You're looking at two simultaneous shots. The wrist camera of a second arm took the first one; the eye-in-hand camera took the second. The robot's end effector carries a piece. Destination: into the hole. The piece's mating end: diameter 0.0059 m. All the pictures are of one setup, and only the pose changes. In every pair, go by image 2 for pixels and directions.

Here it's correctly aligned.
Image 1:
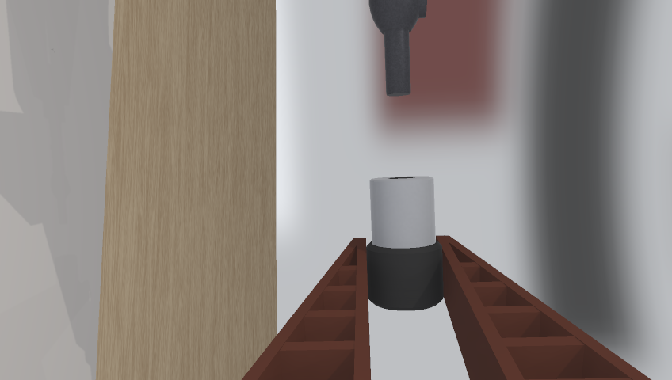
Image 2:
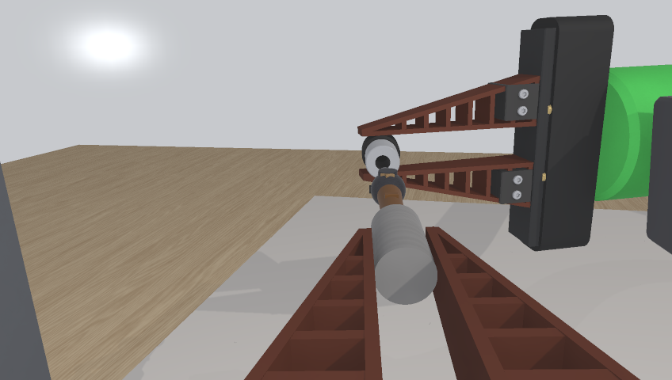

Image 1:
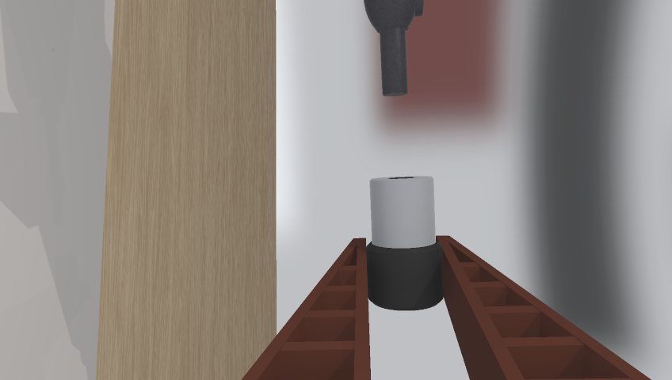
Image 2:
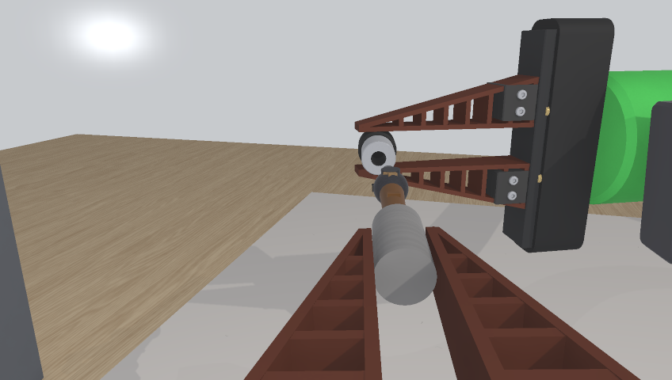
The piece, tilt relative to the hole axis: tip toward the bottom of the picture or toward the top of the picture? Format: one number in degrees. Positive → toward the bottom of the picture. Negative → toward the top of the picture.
0

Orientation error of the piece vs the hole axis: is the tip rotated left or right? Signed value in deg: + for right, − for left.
1

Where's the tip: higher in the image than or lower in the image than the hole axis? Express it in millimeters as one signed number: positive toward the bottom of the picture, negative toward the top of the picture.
1

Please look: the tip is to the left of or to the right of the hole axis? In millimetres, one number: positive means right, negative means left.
3

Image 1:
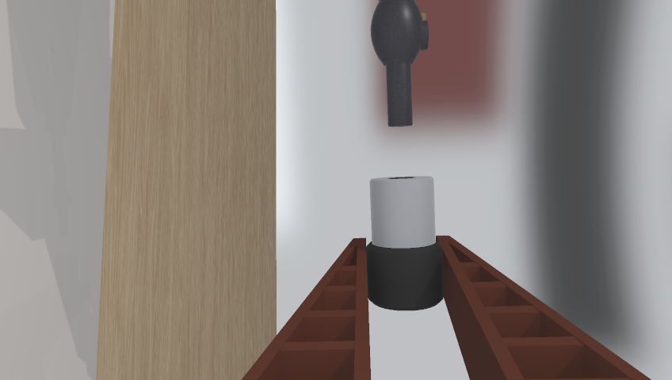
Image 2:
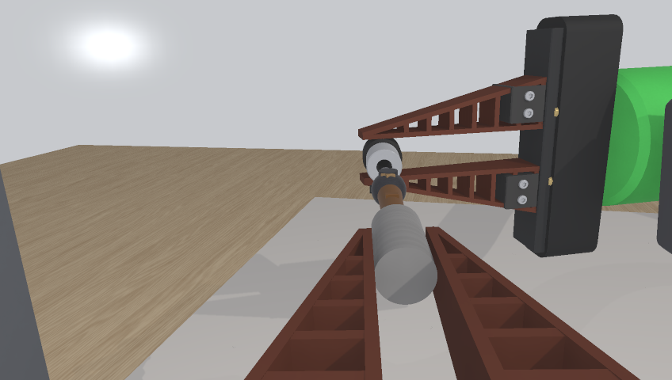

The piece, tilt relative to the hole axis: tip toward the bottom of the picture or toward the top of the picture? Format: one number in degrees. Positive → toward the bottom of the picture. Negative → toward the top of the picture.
0

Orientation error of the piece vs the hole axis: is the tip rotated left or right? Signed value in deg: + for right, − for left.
0

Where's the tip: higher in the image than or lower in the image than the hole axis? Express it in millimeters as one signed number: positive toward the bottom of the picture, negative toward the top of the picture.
0

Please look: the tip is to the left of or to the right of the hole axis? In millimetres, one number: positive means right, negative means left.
0

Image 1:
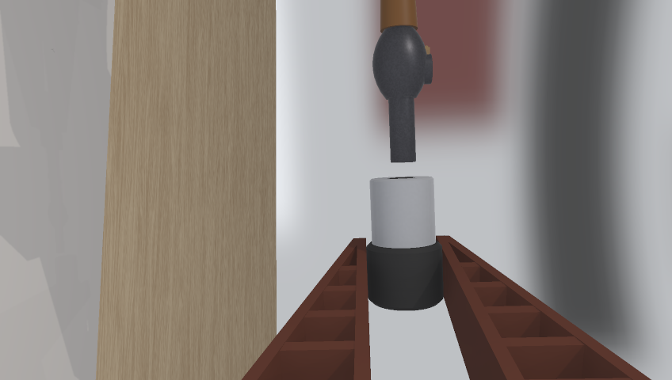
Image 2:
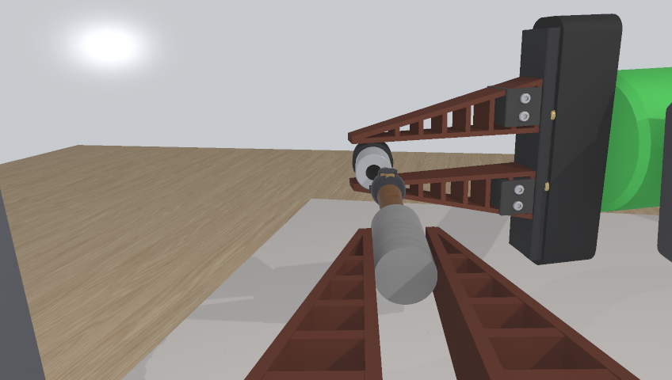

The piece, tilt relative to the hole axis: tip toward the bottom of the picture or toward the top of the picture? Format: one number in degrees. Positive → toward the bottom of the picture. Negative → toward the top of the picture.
0

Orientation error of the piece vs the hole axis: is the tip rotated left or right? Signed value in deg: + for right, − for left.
0

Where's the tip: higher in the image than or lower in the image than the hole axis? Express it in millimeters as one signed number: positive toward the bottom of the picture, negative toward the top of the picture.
0

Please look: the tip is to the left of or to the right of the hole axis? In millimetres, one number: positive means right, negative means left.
4
